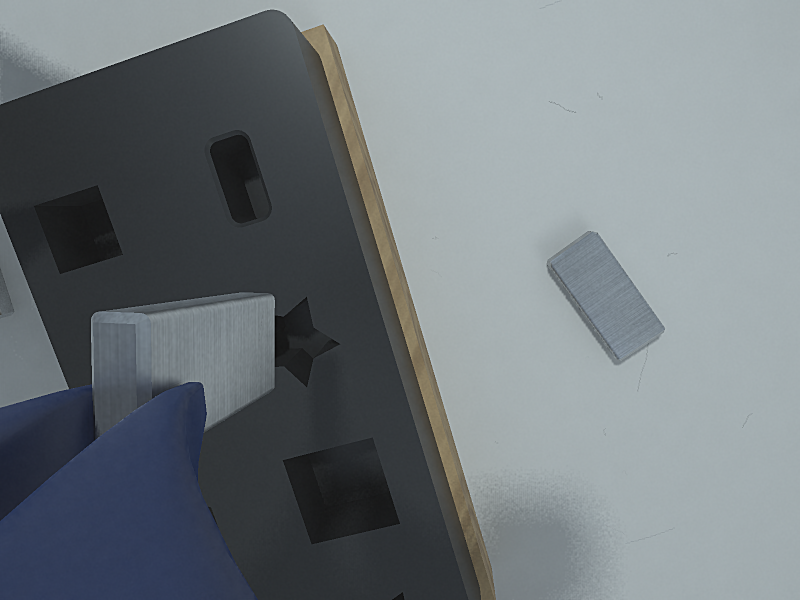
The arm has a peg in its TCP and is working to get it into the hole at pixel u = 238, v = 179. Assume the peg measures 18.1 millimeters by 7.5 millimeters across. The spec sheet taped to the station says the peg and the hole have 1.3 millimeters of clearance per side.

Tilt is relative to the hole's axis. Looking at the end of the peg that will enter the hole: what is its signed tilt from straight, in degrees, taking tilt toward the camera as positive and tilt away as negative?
3°

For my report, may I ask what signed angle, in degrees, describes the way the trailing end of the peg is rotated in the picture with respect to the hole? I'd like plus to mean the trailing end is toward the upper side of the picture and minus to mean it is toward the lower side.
+6°

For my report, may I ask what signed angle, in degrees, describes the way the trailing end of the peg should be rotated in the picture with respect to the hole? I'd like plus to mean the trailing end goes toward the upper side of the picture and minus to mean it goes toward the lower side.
-6°

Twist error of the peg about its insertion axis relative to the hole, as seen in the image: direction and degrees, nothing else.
clockwise 17°

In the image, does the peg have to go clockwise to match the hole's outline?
No.

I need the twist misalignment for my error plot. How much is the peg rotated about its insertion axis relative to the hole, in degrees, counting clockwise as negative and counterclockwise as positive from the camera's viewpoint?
-17°

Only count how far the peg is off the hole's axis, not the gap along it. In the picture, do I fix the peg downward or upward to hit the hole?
Fix it upward in the picture.

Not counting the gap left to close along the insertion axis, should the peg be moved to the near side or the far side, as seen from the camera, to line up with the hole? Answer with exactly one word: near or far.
far

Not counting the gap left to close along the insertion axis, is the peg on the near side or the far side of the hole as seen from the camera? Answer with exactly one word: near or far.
near
